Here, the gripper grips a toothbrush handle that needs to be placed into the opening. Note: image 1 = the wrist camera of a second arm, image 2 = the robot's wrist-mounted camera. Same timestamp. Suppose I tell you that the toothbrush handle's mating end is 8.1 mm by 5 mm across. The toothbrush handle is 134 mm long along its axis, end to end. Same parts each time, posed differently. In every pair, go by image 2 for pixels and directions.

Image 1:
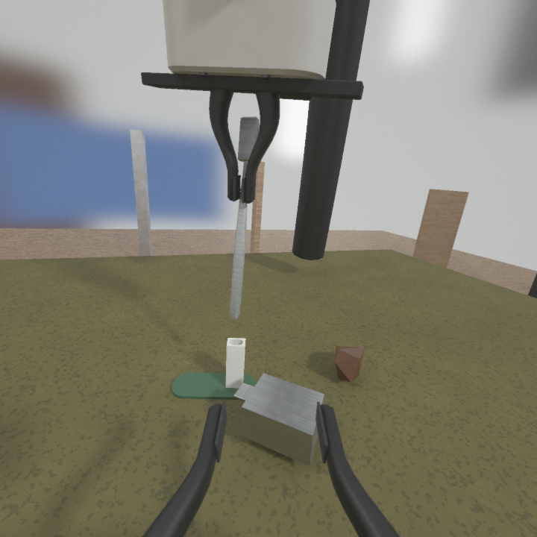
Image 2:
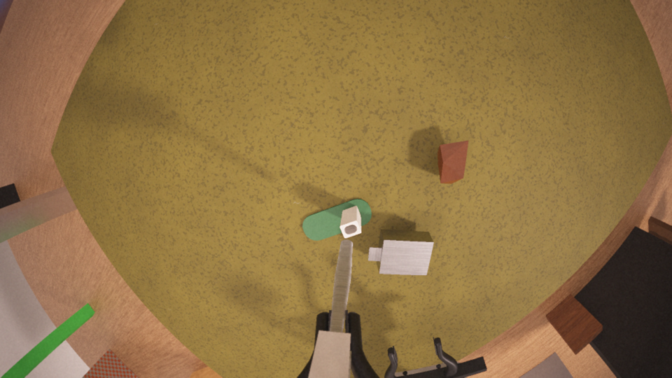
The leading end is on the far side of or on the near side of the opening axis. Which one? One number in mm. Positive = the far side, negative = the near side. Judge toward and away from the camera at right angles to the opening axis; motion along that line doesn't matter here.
1.0

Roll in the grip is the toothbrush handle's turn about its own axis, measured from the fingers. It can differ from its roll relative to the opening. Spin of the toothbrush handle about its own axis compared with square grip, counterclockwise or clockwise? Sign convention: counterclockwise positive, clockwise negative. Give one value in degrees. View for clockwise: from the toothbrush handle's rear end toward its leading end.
-4

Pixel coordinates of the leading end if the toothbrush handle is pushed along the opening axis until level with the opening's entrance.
(347, 230)

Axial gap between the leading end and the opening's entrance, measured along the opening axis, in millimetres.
20.4 mm

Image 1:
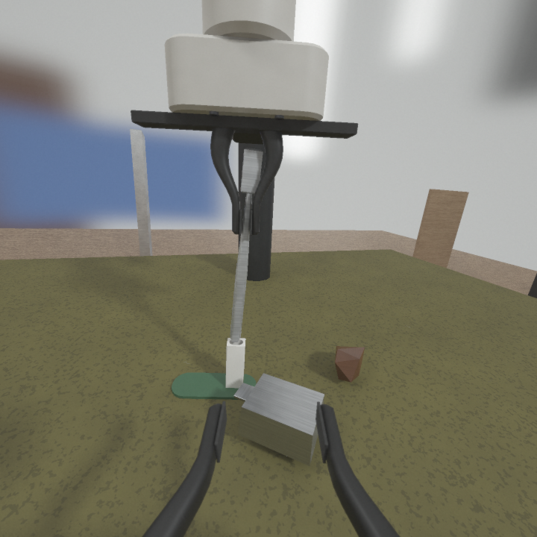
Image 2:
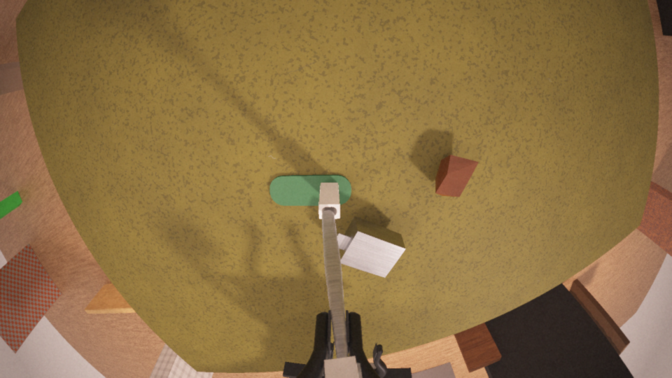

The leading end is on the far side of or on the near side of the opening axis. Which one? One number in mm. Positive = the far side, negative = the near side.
0.0

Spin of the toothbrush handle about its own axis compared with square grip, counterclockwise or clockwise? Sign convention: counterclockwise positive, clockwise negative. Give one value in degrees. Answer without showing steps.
8

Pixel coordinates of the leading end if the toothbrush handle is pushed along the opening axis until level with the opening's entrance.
(327, 211)

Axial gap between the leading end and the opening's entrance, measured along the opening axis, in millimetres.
0.7 mm
